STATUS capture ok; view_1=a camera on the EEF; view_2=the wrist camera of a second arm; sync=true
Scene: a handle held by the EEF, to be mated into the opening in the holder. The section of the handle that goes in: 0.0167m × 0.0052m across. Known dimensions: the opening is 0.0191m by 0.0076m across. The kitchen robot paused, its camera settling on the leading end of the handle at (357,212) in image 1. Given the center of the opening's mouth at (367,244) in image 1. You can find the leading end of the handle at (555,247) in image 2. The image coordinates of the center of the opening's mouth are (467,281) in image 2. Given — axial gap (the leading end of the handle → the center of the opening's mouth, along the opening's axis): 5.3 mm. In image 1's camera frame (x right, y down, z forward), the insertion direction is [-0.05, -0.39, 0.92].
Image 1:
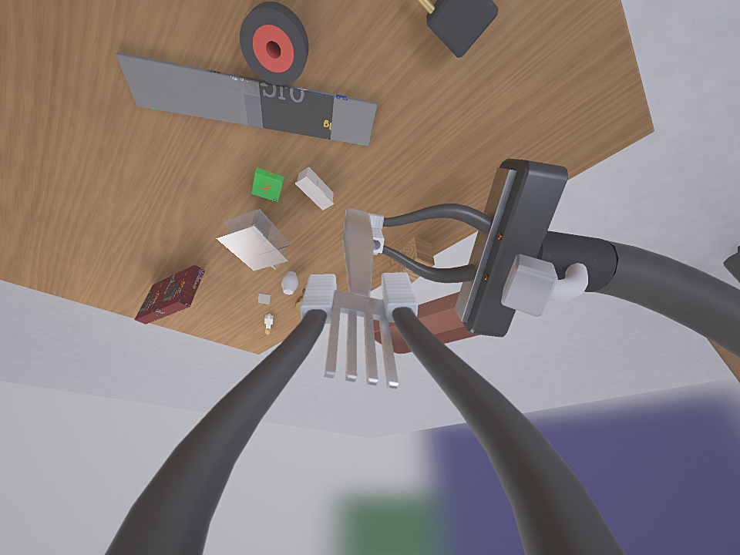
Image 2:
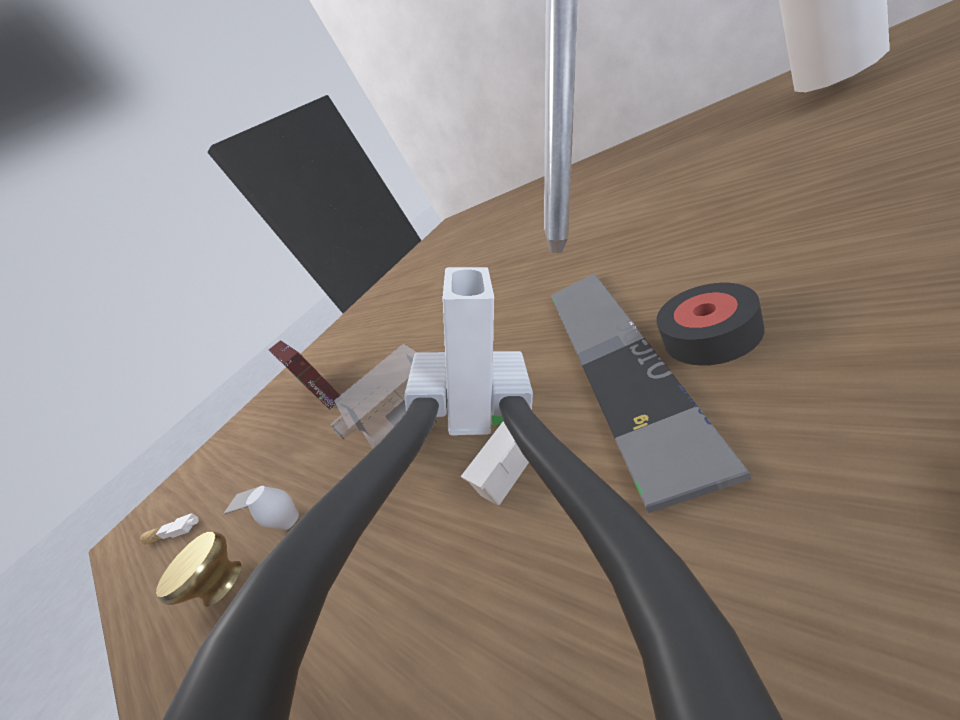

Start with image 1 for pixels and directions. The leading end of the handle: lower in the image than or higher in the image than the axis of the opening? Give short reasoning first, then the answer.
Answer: Leading end at (357,212), opening at (367,244)
Gap along the axis ≈ 5.3 mm
Pushed straight in, it lands at (357,210)
Its miss has a component of 33.5 px up in the image
Scale that way ≈ 1.38 px/mm
Offset = 33.5 / 1.38 = 24.3 mm
=> Higher

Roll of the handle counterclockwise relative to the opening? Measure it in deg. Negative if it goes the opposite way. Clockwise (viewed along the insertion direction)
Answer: -8

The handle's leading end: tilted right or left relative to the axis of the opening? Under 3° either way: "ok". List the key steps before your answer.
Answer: Leading end at (357,212)
50 mm back along its center line: (358,239)
If it were straight, that would be at (359,232)
The difference has a component of 0.9 px left
At about 1.92 px/mm, that's 0.9 / 1.92 = 0.5 mm
Its rear end leans asin(0.5 / 50) = 1° that way, so its leading end points right
=> ok

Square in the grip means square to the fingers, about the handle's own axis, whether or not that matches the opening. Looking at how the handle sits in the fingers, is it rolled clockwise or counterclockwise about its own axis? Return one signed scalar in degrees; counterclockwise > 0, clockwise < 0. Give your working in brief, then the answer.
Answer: Across its leading end, its midline runs from (350,210) to (364,214)
Square in the fingers, that would run from (350,212) to (365,212)
So it's rolled about 16° clockwise
=> -16

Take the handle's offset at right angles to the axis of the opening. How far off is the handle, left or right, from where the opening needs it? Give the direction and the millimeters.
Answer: 7.0 mm left

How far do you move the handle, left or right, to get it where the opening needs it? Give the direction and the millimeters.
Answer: 7.0 mm right

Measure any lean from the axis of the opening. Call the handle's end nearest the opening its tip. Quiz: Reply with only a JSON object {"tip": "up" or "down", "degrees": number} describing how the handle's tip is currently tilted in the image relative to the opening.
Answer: {"tip": "up", "degrees": 4}

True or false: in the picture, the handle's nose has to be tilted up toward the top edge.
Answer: False
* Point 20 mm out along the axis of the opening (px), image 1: (369,253)
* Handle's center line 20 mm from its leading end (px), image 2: (557,162)
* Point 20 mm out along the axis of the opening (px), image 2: (466,192)
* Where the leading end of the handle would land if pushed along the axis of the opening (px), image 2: (553,267)

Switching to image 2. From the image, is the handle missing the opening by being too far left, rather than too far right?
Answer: No

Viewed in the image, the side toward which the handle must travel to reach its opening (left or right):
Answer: Left
